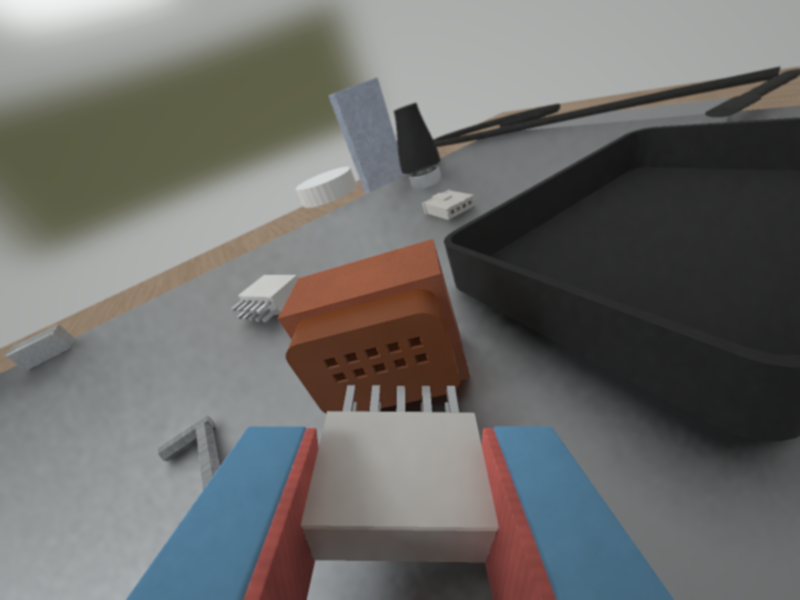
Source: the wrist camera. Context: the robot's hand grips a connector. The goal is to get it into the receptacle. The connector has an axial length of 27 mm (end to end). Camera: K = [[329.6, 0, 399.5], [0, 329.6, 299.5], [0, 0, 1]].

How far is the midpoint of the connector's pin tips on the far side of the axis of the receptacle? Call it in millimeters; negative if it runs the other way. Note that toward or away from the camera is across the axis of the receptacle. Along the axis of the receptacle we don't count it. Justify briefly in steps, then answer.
Leading end at x=400, y=396, receptacle at x=376, y=361
Gap along the axis ≈ 9.2 mm
Pushed straight in, it lands at x=400, y=365
Its miss has a component of 3.0 px to the far side
Scale that way ≈ 3.14 px/mm
Offset = 3.0 / 3.14 = 1.0 mm
Final answer: 1.0
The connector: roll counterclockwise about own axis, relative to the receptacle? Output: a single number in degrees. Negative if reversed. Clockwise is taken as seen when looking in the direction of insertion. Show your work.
Across its leading end, its midline runs from x=348, y=396 to x=453, y=397
Matched to the receptacle, that would run from x=352, y=406 to x=452, y=386
So it's rolled about 18° clockwise
Final answer: -18
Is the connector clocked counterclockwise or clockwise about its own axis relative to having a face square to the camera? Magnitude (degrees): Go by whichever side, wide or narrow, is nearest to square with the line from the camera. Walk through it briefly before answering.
Across its leading end, its midline runs from x=348, y=396 to x=453, y=397
Square to the camera, that would run from x=348, y=396 to x=453, y=397
So it's rolled about 0°
Final answer: 0 deg
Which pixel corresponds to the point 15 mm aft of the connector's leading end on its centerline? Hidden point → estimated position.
x=400, y=466
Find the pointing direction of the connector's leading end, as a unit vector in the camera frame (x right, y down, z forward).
[0.01, -0.55, 0.83]
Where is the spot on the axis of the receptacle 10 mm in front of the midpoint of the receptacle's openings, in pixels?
x=373, y=395
